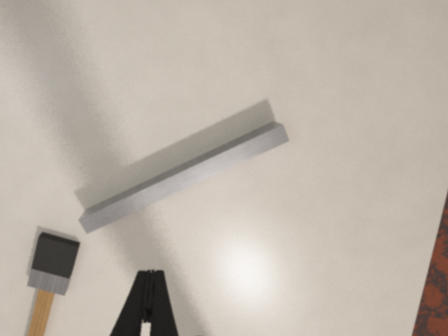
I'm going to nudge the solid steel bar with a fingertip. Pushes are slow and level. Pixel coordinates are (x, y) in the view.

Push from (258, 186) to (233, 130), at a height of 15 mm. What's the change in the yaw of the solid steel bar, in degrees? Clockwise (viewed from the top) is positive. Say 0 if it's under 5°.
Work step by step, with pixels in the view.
In the view, it goes mostly up.
The center of mass is at (179, 177).
The push's line passes right of the center of mass.
Pushing up, right of the center of mass, turns it counterclockwise.
Answer: -16
